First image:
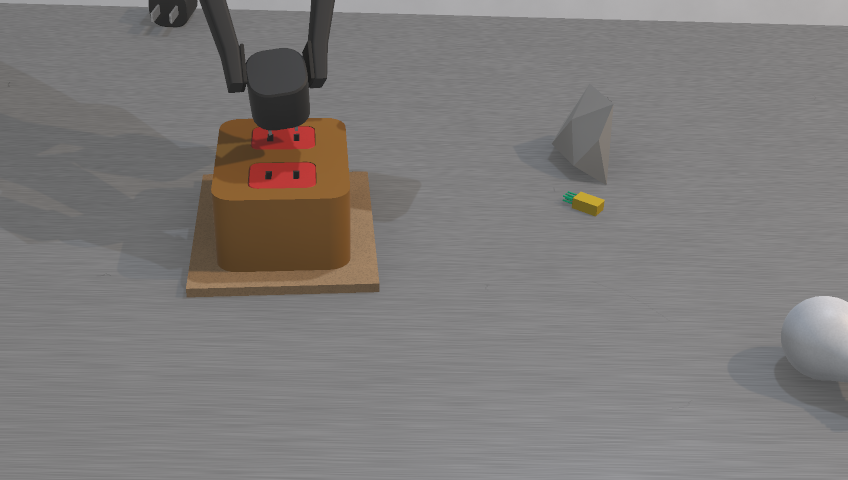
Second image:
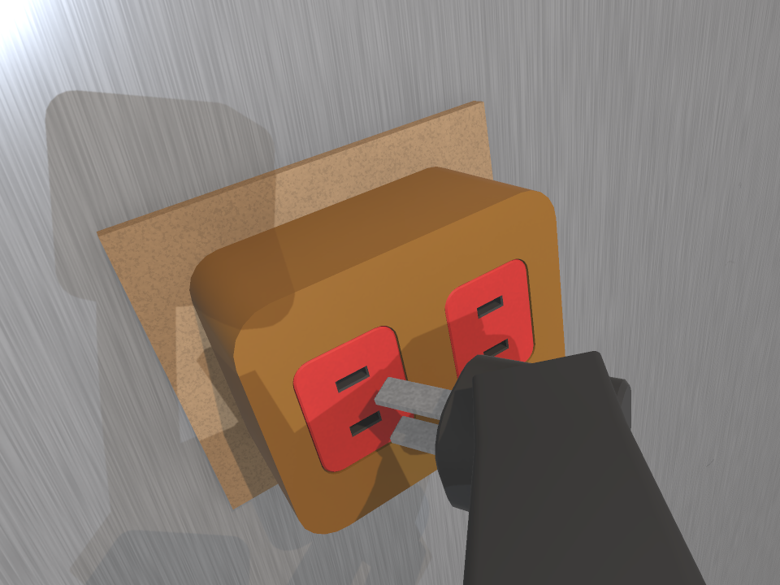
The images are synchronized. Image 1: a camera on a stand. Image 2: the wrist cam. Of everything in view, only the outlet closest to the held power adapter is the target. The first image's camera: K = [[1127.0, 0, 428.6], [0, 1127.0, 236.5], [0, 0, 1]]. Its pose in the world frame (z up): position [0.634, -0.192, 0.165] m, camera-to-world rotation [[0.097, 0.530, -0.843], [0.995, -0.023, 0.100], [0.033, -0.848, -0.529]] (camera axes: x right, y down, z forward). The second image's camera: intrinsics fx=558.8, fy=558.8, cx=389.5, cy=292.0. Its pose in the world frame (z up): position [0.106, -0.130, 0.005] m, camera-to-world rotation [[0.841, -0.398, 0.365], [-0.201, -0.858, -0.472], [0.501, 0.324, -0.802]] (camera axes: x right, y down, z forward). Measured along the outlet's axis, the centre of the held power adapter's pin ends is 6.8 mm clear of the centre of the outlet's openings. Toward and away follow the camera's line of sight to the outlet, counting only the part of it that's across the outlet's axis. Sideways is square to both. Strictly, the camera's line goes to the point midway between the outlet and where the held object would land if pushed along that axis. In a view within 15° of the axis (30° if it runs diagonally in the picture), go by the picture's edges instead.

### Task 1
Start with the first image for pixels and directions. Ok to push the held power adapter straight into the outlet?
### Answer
Not yet. Swing the held power adapter's back end 2° right and 30° farther from the camera, pivoting on its tip. Turn it 8° clockwise, as seen from its back end. Shift the held power adapter 3.5 mm farther from the camera. Then guide it straight in.
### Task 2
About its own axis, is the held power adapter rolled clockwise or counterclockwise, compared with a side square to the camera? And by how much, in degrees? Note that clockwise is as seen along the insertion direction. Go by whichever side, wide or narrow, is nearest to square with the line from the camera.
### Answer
counterclockwise, 4°
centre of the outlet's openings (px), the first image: x=283, y=137
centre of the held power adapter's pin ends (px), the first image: x=282, y=128
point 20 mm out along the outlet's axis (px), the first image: x=281, y=100
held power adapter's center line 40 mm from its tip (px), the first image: x=276, y=79
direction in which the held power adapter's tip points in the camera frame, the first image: [-0.05, 0.47, 0.88]
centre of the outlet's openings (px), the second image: x=359, y=401
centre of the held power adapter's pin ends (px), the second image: x=388, y=410
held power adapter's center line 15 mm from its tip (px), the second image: x=453, y=426
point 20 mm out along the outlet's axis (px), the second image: x=407, y=452
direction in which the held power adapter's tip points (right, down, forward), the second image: [-0.86, -0.11, 0.50]
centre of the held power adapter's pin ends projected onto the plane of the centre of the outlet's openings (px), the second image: x=373, y=394
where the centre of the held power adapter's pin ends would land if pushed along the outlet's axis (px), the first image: x=283, y=140
